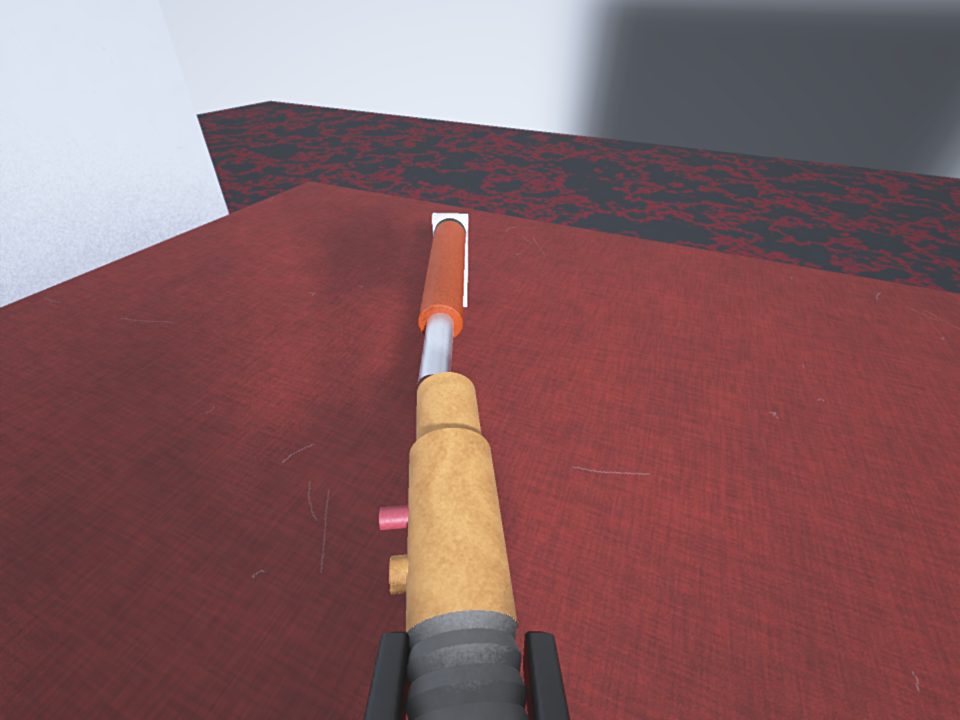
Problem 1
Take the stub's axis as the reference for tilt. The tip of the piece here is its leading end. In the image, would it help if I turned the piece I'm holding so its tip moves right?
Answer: Yes
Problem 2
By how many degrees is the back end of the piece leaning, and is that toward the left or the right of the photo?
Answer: 6°, toward the right.
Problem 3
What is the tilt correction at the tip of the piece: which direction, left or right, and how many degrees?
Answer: Right, 6°
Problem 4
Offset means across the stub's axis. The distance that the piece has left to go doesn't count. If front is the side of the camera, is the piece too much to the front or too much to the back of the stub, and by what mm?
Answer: Too much to the front, 17.9 mm.
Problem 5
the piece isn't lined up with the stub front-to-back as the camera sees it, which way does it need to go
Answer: back, away from the camera
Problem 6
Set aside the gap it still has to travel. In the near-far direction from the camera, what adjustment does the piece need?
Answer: Move it farther from the camera.
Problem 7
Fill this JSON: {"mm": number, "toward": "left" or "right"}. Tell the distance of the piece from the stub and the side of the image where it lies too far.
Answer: {"mm": 4.6, "toward": "right"}
